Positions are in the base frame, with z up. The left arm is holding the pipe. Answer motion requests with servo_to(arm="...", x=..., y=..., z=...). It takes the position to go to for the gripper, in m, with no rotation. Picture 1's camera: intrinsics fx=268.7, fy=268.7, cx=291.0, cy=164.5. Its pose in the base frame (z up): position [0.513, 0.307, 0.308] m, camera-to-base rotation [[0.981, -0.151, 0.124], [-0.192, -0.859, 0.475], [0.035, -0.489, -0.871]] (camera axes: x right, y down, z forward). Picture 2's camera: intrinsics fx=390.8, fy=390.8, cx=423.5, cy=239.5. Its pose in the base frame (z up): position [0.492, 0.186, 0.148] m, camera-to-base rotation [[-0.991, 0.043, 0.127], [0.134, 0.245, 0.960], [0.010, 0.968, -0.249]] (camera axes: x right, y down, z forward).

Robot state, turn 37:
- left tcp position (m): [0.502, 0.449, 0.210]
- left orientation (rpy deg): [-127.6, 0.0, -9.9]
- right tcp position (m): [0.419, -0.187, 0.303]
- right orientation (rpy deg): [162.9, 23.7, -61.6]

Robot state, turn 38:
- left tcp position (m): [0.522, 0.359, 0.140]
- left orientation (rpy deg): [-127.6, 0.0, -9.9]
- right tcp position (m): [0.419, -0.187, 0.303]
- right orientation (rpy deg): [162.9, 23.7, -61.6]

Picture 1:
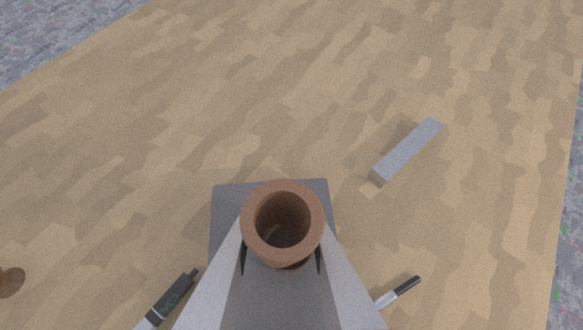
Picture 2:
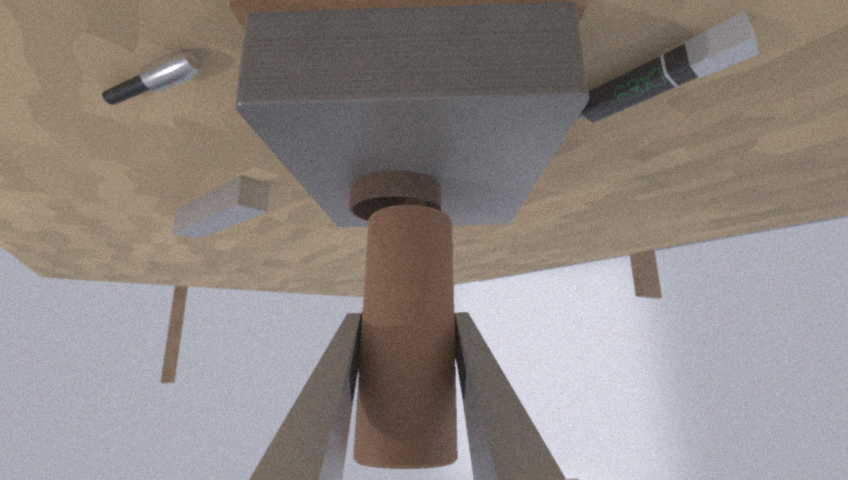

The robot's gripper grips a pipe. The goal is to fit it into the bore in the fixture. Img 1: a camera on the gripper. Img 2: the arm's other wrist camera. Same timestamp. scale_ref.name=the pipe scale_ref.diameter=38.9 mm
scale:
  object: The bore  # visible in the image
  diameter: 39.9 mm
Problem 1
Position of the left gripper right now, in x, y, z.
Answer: [0.522, 0.359, 0.140]
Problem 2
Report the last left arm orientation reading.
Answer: [-127.6, 0.0, -9.9]
